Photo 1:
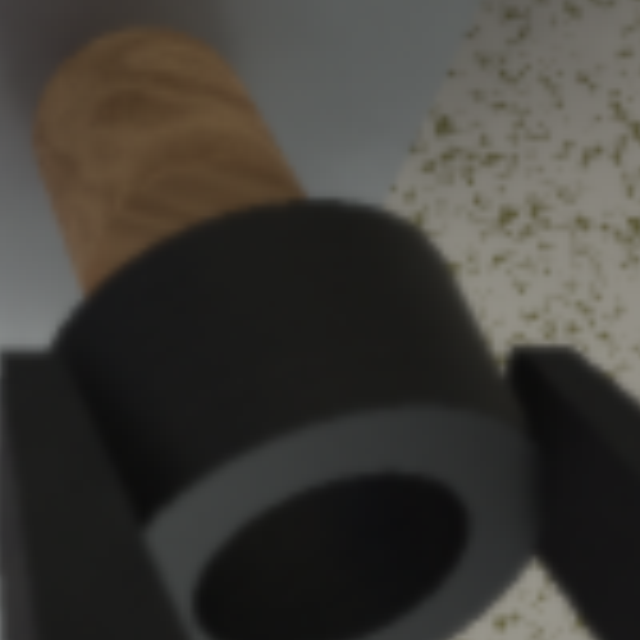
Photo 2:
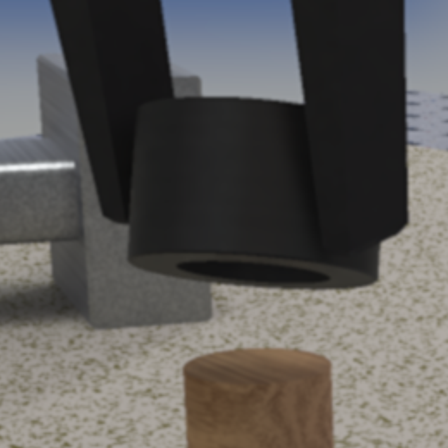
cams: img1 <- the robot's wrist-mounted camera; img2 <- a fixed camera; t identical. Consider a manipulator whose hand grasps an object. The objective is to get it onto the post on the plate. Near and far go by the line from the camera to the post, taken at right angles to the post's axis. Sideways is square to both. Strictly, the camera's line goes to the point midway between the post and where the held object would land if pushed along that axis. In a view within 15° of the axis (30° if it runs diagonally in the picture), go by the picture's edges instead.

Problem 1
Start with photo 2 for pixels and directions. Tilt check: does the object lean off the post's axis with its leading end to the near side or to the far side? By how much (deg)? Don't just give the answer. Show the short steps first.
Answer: If it were straight, the object would be seen about 78° from end-on
It's seen about 97° from end-on
Its tail end leans 97 - 78 = 19° to the far side, so its leading end points to the near side
=> near side, 19°

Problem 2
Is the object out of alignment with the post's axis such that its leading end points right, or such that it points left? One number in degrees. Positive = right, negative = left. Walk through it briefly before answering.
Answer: Leading end at (253, 272)
10 mm back along its center line: (258, 195)
If it were straight, that would be at (250, 195)
The difference has a component of 8.0 px right
At about 7.84 px/mm, that's 8.0 / 7.84 = 1.0 mm
Its tail end leans asin(1.0 / 10) = 6° that way, so its leading end points left
=> -6
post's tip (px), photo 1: (210, 279)
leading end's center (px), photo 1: (247, 359)
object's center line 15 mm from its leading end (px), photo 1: (312, 519)
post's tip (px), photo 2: (257, 365)
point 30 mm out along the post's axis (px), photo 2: (248, 136)
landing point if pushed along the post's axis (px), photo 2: (257, 365)
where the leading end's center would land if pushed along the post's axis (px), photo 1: (211, 281)
